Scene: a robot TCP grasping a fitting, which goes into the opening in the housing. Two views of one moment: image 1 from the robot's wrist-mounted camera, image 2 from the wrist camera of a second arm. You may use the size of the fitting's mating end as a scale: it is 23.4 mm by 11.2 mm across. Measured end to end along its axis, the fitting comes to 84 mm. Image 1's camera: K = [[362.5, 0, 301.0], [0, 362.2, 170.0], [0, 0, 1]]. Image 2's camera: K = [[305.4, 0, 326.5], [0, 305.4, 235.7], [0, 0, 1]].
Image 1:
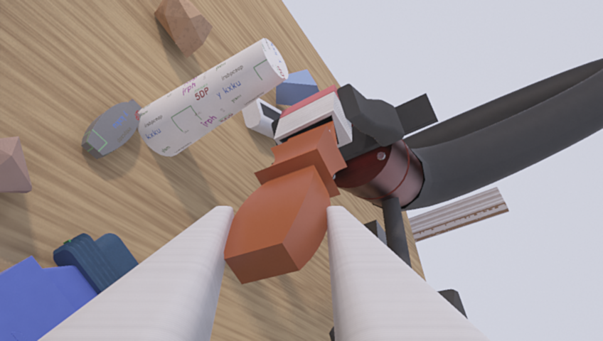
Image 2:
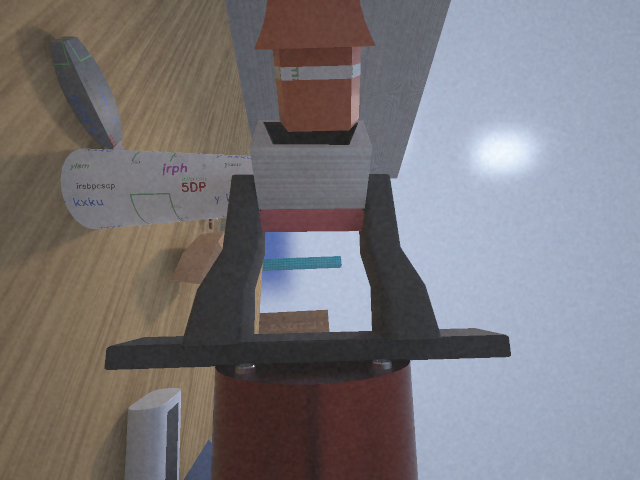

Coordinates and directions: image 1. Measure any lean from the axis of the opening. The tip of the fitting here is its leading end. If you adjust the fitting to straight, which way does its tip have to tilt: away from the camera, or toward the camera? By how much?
Toward the camera, 7 degrees
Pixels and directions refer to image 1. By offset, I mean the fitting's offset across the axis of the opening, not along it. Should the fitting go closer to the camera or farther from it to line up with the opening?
Farther
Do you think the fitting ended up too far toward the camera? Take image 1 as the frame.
Yes
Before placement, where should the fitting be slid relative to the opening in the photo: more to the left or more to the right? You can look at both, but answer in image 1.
It should be slid more to the left.
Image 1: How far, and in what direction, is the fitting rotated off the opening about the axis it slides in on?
2 degrees clockwise
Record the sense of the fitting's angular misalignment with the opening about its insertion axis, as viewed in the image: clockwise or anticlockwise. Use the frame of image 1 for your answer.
clockwise
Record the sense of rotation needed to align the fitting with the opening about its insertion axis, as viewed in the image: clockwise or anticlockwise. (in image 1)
anticlockwise
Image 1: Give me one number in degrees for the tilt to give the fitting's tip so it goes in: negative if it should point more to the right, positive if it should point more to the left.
+8°
